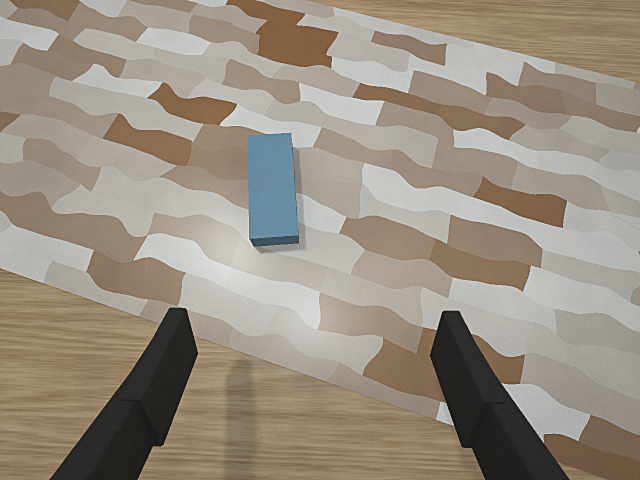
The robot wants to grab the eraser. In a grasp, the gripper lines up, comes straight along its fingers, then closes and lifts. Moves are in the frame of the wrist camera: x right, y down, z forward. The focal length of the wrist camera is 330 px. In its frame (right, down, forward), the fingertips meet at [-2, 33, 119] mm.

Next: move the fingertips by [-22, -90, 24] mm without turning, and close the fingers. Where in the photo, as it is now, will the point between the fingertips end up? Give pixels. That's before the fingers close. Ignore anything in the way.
[265, 109]

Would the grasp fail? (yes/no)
yes
